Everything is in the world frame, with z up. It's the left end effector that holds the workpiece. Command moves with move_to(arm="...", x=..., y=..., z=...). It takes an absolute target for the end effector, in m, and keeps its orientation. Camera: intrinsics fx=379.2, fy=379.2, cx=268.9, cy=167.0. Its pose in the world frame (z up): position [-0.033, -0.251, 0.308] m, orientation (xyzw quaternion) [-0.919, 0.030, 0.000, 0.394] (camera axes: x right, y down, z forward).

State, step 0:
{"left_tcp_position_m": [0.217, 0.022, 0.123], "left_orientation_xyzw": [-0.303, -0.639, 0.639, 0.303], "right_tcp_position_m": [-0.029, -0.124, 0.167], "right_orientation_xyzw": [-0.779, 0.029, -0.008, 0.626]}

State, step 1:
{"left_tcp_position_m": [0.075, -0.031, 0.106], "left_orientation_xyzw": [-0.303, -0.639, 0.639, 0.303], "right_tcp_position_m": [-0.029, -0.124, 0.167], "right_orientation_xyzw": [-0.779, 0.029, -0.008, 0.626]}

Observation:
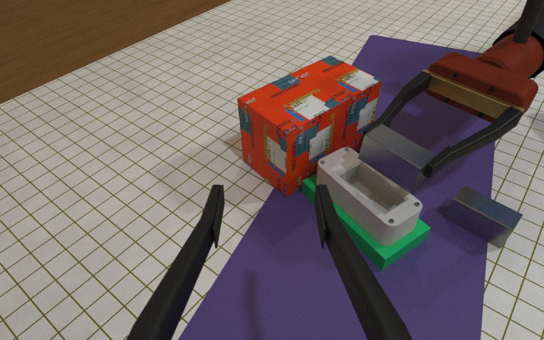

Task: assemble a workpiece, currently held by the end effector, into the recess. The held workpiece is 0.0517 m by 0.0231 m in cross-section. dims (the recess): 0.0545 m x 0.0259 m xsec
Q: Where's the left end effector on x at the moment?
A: 0.075

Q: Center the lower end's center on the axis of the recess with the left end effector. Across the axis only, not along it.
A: move_to(arm="left", x=0.062, y=-0.031, z=0.106)

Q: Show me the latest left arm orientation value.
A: [-0.303, -0.639, 0.639, 0.303]
